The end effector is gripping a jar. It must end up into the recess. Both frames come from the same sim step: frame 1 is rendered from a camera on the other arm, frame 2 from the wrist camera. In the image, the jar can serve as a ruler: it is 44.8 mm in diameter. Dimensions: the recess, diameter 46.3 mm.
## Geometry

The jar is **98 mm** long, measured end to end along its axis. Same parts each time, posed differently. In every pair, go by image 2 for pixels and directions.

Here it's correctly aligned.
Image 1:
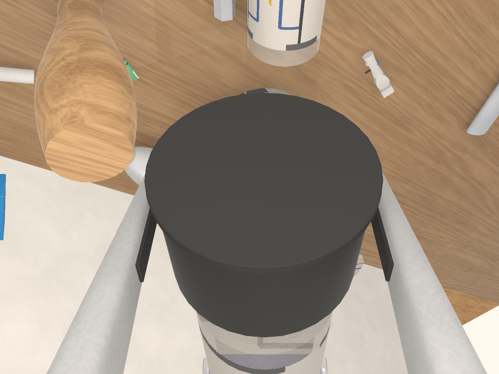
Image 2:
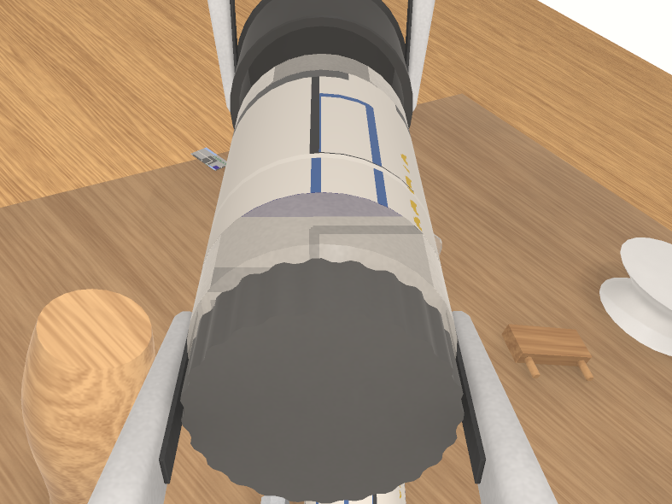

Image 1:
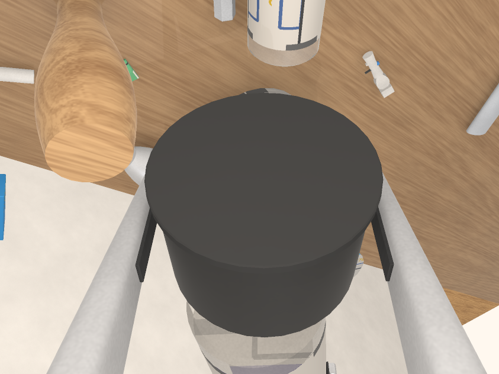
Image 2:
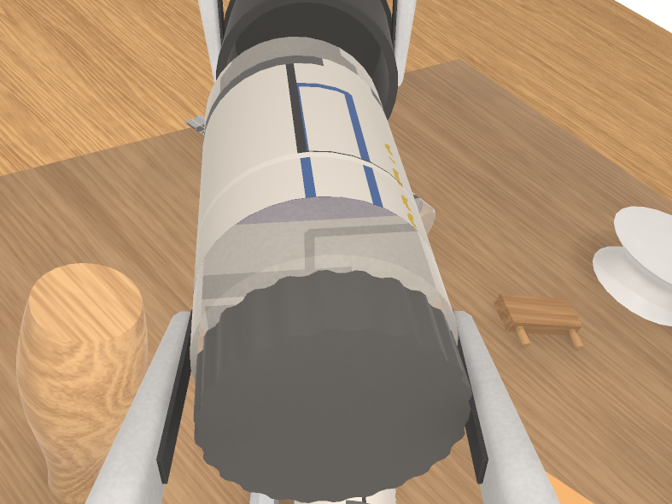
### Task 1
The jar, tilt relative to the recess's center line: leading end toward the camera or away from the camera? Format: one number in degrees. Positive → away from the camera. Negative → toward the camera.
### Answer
-0.6

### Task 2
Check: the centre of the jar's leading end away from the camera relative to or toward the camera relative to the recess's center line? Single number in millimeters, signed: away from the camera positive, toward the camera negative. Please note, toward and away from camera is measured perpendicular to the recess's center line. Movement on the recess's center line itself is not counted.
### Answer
-1.0

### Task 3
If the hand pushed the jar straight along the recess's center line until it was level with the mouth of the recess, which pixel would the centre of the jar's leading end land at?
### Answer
[296, 83]

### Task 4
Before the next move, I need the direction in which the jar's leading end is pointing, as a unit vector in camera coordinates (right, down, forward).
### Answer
[-0.09, -0.68, 0.73]

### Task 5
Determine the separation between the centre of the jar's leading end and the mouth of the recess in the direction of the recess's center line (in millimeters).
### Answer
22.7 mm
